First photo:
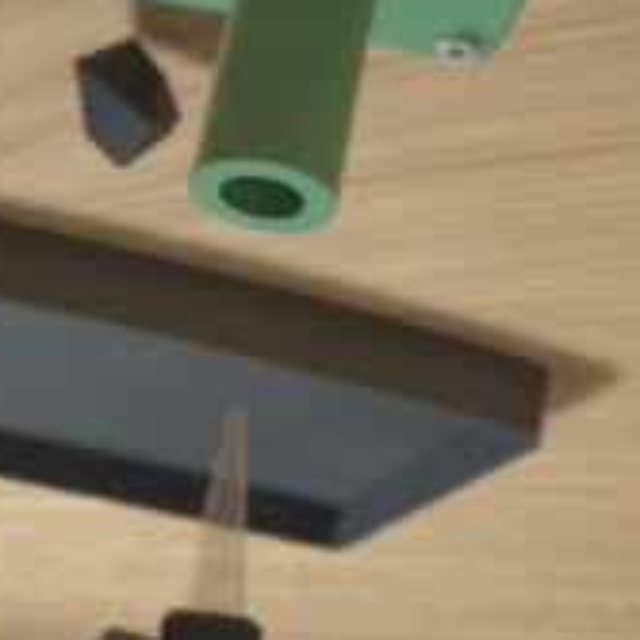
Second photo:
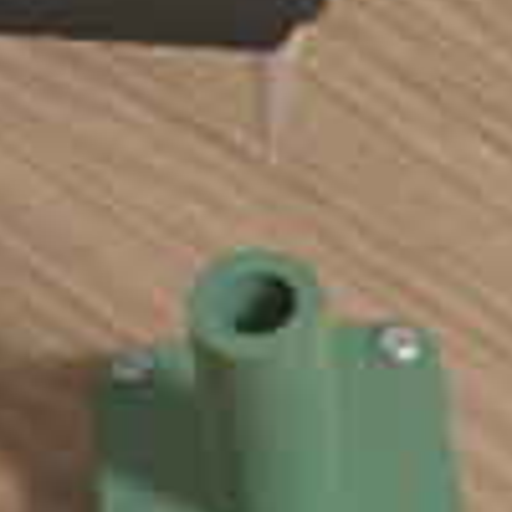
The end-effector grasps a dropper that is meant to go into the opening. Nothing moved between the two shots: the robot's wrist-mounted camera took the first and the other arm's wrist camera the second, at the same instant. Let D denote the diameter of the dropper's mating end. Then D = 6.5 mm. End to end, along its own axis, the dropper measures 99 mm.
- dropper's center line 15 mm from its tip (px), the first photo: (220, 550)
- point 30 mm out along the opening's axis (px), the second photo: (236, 124)
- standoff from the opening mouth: 22.4 mm
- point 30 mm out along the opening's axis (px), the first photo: (208, 464)
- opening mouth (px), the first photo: (262, 198)
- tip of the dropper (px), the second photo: (268, 157)
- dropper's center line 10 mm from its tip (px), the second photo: (271, 88)

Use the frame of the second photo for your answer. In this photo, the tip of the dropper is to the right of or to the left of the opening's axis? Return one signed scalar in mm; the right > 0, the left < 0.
3.0

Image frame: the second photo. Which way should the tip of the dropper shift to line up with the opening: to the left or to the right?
left
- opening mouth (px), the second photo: (256, 303)
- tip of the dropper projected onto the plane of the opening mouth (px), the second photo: (281, 288)
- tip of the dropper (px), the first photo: (237, 406)

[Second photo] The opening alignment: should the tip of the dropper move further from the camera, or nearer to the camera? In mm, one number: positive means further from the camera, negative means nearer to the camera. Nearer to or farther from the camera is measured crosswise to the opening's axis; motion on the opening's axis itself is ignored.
-1.8

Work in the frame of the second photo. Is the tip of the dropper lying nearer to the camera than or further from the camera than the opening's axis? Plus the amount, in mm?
1.8 mm further

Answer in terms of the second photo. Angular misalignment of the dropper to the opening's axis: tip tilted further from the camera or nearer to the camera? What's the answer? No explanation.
nearer

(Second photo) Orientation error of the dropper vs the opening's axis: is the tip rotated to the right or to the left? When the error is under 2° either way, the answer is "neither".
left
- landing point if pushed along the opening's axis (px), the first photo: (275, 214)
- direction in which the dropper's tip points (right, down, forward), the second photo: [-0.12, 0.65, 0.75]
